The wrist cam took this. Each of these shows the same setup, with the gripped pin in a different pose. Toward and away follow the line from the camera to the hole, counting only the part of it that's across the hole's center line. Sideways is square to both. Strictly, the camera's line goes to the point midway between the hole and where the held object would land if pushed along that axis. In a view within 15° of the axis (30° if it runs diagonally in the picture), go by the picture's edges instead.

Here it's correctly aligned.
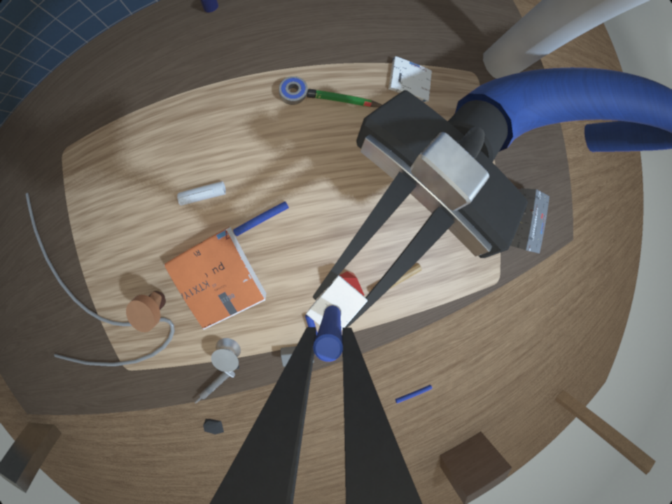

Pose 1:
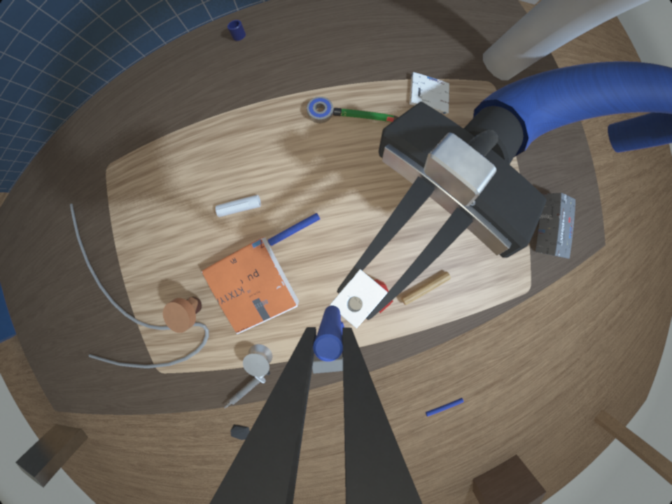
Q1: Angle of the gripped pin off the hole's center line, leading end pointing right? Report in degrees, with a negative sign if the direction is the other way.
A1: -8.5
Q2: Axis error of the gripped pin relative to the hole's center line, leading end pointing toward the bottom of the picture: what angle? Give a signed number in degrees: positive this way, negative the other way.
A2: -5.2
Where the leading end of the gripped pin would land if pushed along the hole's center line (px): (335, 311)

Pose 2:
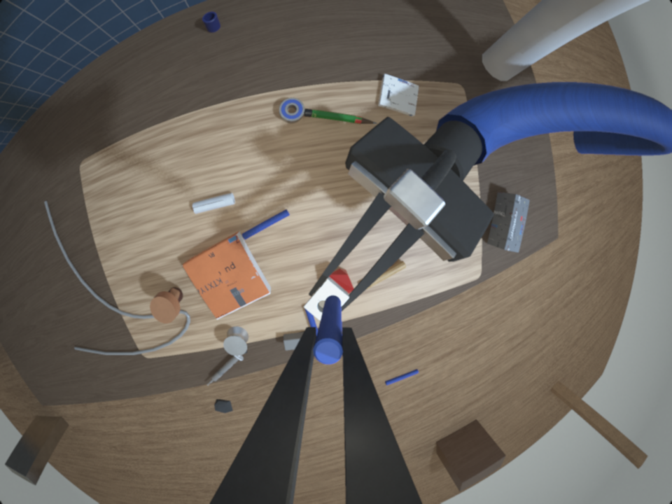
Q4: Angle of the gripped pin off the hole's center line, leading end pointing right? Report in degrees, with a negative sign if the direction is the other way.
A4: 0.2
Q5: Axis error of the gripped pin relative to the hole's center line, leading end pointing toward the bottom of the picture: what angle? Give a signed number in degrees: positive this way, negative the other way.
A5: -3.6
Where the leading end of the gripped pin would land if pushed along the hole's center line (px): (334, 290)

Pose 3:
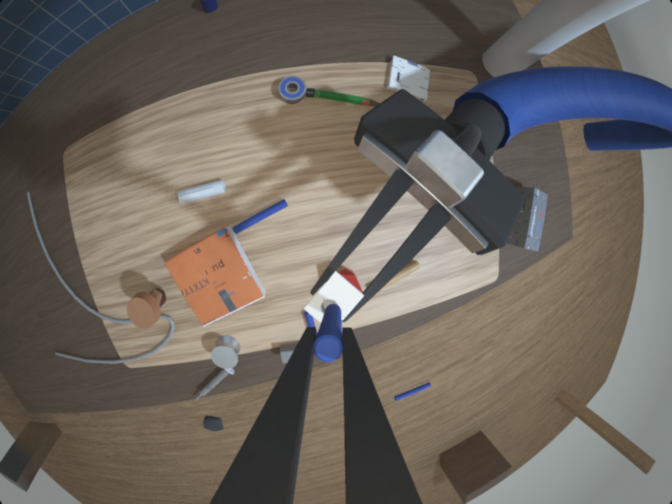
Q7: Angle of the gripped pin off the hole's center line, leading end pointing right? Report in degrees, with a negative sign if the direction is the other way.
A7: 0.4
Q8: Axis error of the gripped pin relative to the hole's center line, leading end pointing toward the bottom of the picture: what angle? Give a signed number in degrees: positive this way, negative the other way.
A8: -0.8
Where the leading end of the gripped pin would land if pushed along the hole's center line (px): (333, 310)

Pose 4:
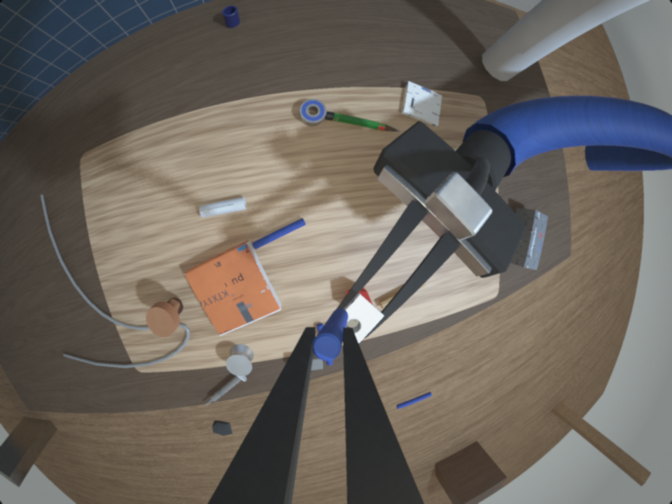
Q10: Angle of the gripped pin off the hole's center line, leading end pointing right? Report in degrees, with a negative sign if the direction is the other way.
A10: 4.3
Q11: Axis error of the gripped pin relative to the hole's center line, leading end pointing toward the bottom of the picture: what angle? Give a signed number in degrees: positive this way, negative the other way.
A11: 0.2
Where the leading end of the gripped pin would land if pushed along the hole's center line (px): (339, 310)

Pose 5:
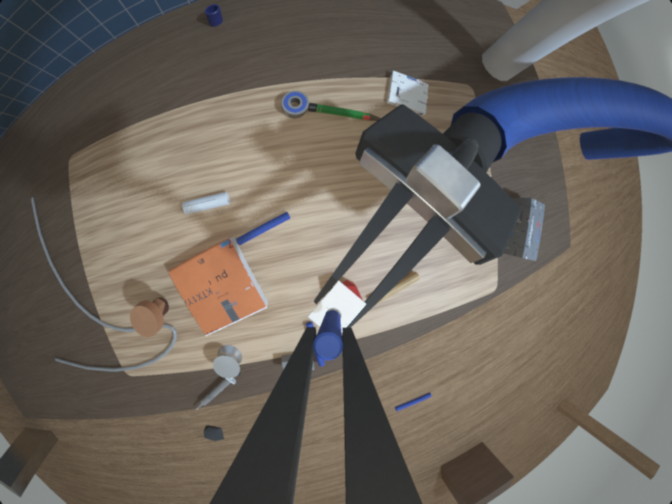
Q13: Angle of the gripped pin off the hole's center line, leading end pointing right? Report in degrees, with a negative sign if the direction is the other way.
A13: 0.0
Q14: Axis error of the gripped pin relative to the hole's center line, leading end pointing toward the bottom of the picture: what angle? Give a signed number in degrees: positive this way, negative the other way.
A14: 0.0
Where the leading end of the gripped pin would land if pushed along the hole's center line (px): (332, 315)

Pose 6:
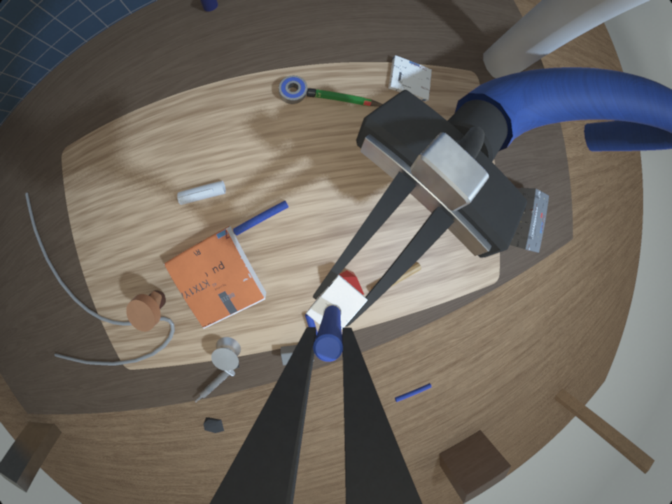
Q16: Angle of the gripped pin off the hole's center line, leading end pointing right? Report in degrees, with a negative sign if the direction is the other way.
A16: 0.1
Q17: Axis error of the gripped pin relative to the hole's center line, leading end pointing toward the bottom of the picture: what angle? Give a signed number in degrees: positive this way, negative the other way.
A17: 0.4
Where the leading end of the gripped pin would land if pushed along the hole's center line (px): (332, 312)

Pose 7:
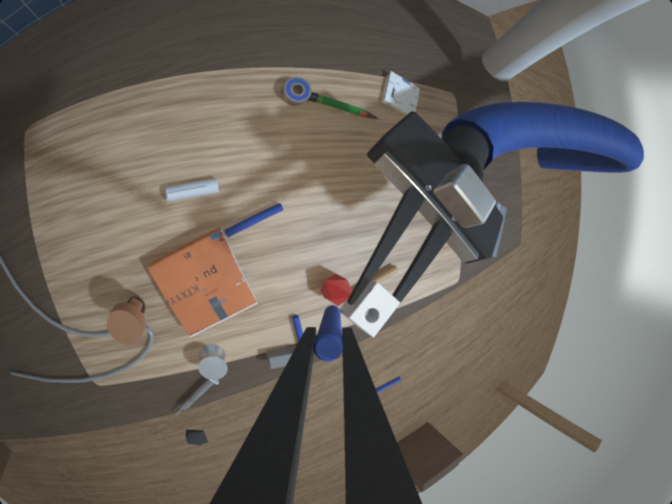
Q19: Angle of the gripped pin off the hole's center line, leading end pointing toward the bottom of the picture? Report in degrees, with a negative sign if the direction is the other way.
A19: -6.9
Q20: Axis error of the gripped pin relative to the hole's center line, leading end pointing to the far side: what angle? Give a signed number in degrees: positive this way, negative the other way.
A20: 12.8
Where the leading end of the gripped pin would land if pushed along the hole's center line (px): (328, 310)
